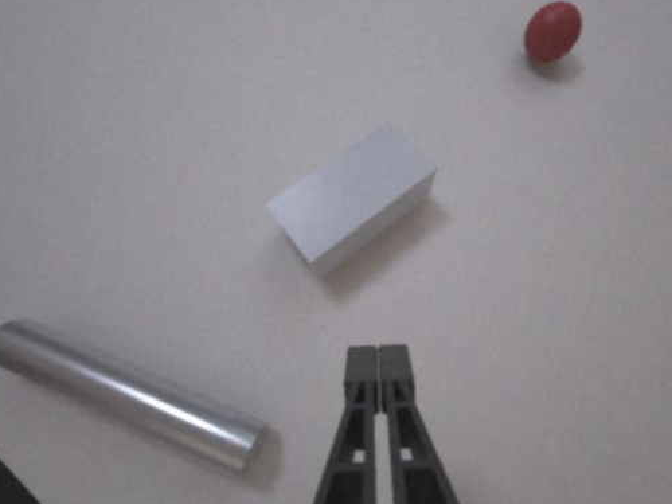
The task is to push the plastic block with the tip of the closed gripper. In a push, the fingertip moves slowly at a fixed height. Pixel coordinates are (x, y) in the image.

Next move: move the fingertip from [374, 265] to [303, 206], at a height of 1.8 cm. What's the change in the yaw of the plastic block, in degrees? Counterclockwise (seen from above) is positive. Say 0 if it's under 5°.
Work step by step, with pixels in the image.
In the image, it goes mostly left.
The center of mass is at [354, 199].
The push's line passes below the center of mass.
Pushing left, below the center of mass, turns it clockwise.
Answer: -43
